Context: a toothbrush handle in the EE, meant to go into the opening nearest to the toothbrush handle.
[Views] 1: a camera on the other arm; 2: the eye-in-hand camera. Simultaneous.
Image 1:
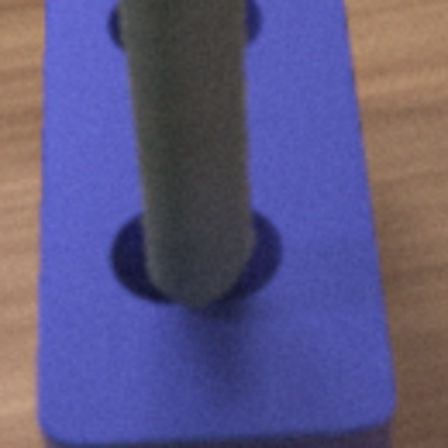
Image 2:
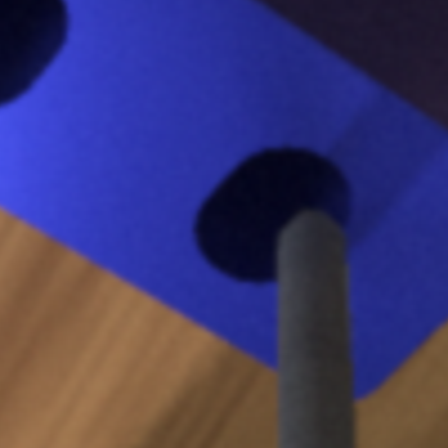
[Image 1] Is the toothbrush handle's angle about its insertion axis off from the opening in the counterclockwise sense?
Yes.
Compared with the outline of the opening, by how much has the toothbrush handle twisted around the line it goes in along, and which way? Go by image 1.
Anticlockwise, 37°.
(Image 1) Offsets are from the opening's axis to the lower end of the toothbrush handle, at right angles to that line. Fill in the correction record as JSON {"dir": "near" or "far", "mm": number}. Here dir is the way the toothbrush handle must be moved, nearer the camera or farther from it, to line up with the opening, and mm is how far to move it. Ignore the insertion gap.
{"dir": "far", "mm": 4}
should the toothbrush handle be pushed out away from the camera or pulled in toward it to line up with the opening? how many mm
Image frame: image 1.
pushed out away from the camera, 4 mm
